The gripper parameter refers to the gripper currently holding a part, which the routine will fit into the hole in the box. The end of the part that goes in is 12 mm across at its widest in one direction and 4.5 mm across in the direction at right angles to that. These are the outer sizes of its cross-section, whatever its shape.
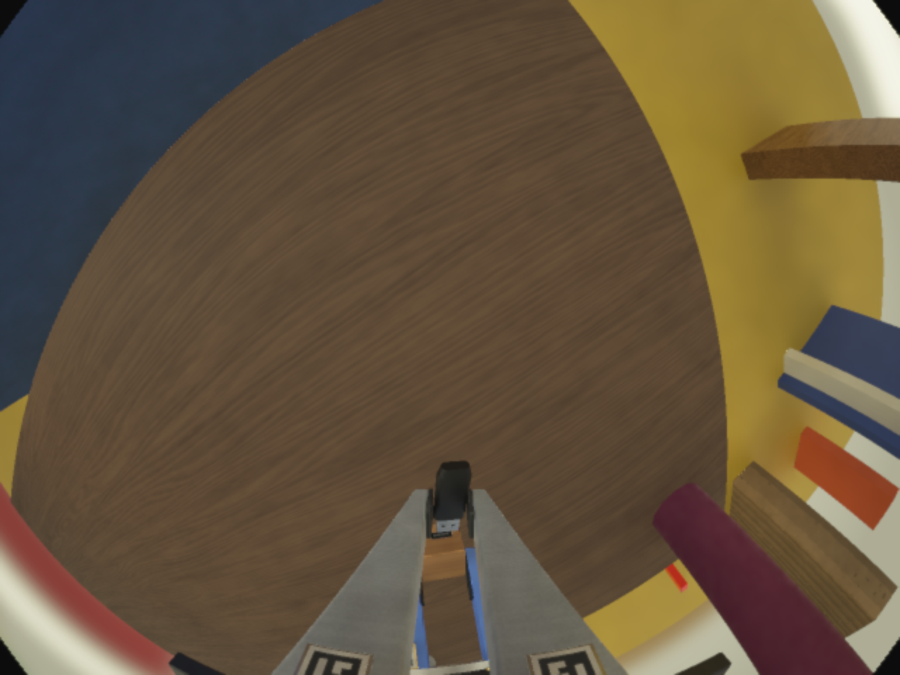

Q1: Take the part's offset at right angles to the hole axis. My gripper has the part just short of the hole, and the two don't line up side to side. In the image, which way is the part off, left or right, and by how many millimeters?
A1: Right, 3.3 mm
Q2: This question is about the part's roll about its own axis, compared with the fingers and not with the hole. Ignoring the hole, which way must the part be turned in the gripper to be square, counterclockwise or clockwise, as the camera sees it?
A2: It must be turned clockwise in the gripper.
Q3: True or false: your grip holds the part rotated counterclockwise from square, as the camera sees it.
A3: True
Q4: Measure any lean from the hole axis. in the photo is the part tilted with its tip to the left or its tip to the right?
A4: left
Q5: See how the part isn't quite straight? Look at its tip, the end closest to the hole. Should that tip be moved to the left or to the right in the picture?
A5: Right
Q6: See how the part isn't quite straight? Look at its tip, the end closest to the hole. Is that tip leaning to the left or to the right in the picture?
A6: Left
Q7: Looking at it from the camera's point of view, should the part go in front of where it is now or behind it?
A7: behind
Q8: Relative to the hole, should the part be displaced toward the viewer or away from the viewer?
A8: Away from the viewer
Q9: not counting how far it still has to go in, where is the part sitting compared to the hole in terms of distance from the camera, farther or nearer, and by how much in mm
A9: nearer, 7.4 mm
